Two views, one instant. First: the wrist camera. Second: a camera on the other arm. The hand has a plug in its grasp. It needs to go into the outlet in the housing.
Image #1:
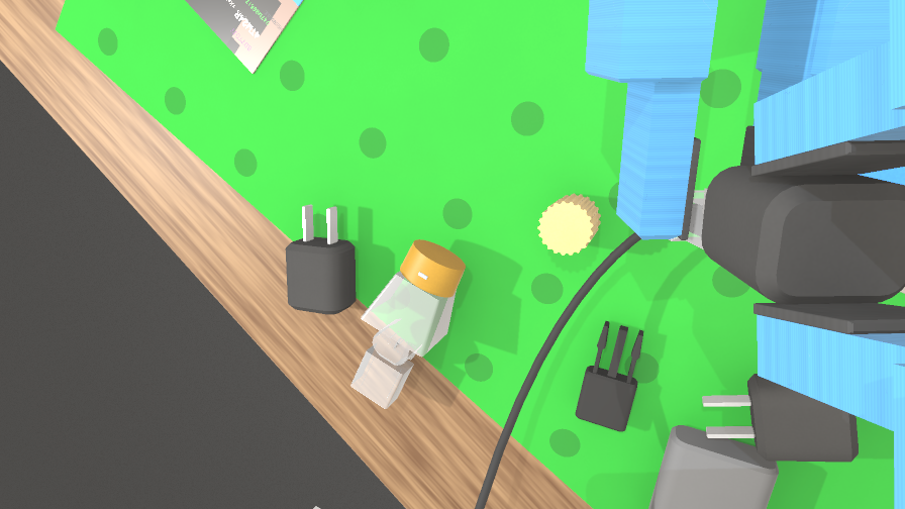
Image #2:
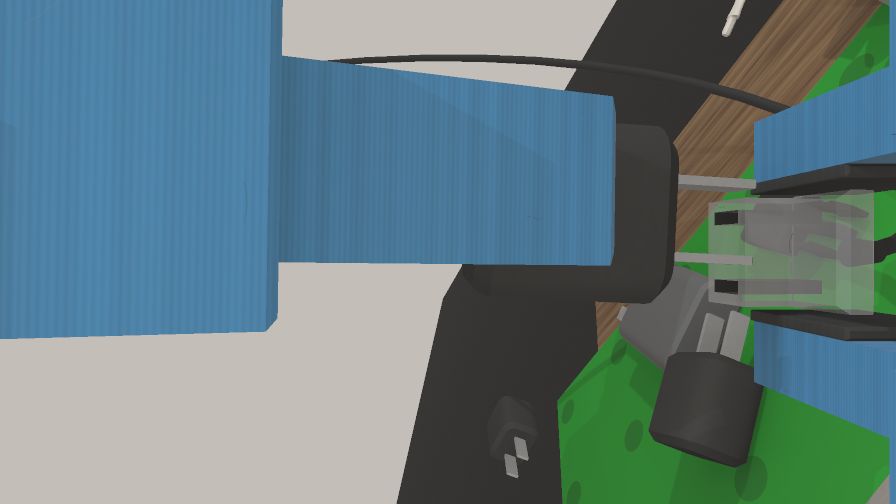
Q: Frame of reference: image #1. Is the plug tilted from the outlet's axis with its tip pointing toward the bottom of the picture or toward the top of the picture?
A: up

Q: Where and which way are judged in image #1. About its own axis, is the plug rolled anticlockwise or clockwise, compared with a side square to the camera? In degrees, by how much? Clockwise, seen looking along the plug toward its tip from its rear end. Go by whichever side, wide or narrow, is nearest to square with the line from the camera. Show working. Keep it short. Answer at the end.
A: Across its tip, its midline runs from (729, 212) to (732, 187)
Square to the camera, that would run from (725, 211) to (737, 188)
So it's rolled about 23° anticlockwise
Answer: 23° anticlockwise

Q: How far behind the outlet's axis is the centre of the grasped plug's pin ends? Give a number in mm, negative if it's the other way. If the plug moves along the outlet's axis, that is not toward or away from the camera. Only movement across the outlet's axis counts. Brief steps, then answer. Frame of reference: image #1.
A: Image #1: tip at (731, 200), outlet at (744, 229)
Image #2: tip at (744, 223), outlet at (725, 252)
Let g be the gap along the axis, d the offset away from image #1's camera, and s the offset downward in image #1
s ≈ -5.8 mm
In image #1 it looks -5.7 mm out along the axis: 0.5 g + 0.87 d + 0.03 s = -5.7
In image #2 it looks -2.9 mm out along the axis: 0.84 g + 0.18 d + 0.51 s = -2.9
Solving: g = 1.6 mm, d = -7.3 mm
Answer: -7.3

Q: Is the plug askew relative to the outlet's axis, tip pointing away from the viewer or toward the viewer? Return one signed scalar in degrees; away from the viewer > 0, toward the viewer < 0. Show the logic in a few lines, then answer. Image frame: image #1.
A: Tip at (731, 200)
30 mm back along its center line: (794, 227)
If it were straight, that would be at (803, 221)
The difference has a component of 5.0 px toward the viewer
At about 4.6 px/mm, that's 5.0 / 4.6 = 1.1 mm
Its rear end leans asin(1.1 / 30) = 2° that way, so its tip points away from the viewer
Answer: 2

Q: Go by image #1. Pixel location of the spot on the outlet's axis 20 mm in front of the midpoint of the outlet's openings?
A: (789, 245)

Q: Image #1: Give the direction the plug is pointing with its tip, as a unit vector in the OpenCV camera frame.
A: [0.02, -0.27, 0.96]

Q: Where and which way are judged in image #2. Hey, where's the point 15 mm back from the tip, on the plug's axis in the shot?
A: (660, 218)

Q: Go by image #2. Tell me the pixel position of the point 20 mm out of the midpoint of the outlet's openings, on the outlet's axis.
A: (622, 252)

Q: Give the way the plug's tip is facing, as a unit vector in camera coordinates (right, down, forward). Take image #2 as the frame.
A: [1.00, 0.05, 0.08]

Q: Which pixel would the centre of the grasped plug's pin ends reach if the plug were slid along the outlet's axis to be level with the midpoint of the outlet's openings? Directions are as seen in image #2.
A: (753, 223)

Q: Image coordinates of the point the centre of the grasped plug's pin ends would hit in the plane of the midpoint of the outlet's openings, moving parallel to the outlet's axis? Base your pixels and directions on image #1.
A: (728, 199)
